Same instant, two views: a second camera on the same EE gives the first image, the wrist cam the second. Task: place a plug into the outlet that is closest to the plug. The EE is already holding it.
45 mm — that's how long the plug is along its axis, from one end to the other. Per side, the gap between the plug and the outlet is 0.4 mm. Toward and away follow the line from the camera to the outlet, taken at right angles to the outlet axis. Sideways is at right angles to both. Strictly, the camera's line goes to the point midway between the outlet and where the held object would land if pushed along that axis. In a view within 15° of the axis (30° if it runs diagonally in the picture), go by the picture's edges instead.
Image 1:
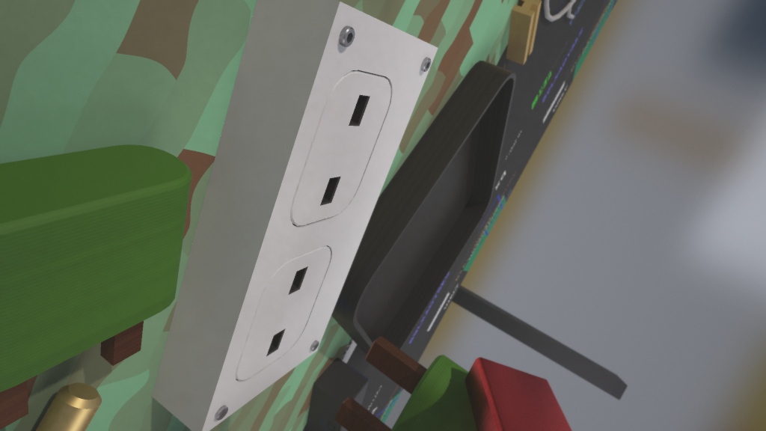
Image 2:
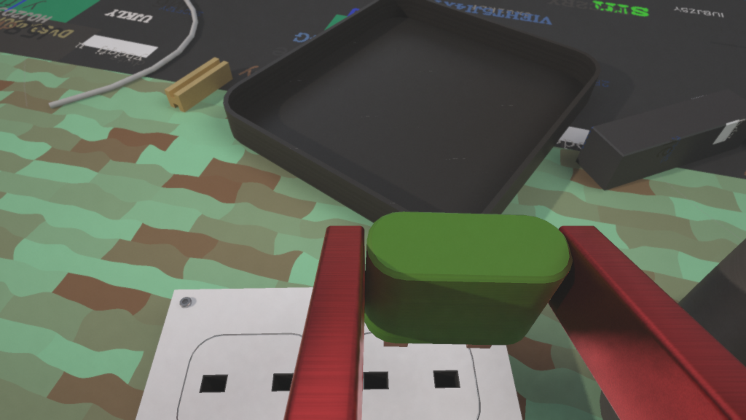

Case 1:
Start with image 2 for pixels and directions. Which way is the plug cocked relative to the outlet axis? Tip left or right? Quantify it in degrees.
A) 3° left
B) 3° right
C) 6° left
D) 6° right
A

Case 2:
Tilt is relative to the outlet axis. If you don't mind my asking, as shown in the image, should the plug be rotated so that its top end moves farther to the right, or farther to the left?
Its top end should move 3° farther to the left.

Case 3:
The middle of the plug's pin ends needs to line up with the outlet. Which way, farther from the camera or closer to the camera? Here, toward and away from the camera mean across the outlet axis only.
Closer

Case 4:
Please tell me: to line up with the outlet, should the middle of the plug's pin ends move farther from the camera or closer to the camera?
Closer

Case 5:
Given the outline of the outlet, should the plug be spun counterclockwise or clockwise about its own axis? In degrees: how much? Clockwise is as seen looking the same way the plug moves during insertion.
Counterclockwise, 1°

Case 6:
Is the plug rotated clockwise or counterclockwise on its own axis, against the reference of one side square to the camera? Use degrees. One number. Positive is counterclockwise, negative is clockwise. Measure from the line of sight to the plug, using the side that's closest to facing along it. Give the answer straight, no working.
23
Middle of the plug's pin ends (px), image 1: (356, 377)
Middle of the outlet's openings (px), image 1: (286, 312)
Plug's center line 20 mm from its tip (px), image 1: (416, 424)
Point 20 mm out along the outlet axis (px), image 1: (342, 350)
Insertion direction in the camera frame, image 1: [-0.83, -0.46, 0.32]
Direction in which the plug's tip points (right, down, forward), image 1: [-0.81, -0.50, 0.32]
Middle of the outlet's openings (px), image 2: (411, 379)
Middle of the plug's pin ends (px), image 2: (436, 341)
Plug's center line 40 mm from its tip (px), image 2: (465, 257)
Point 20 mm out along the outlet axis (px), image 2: (415, 352)
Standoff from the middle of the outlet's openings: 26.6 mm
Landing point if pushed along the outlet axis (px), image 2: (427, 378)
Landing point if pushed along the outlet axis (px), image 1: (282, 326)
